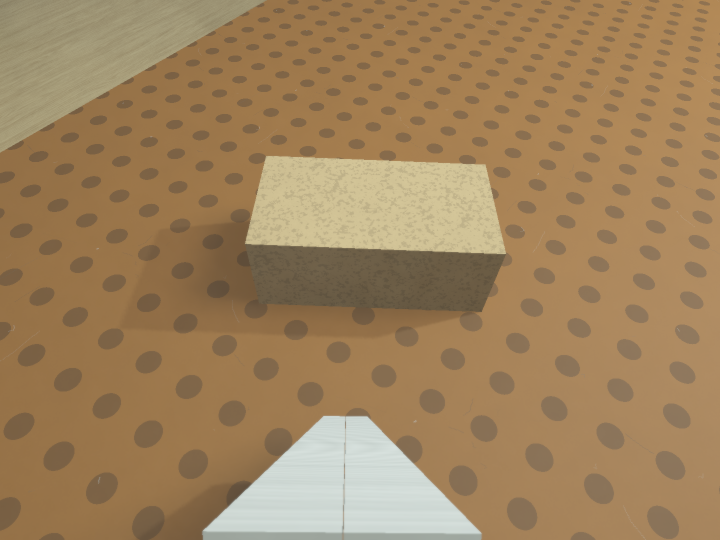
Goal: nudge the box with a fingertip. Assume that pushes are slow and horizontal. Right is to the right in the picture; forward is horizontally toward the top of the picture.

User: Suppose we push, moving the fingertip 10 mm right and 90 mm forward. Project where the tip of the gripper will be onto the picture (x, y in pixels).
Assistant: [372, 234]

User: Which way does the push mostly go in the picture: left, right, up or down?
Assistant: up

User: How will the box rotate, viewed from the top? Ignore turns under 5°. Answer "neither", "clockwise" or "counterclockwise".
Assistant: neither

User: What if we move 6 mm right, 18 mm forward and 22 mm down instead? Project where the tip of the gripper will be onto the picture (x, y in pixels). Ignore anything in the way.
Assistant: [362, 406]
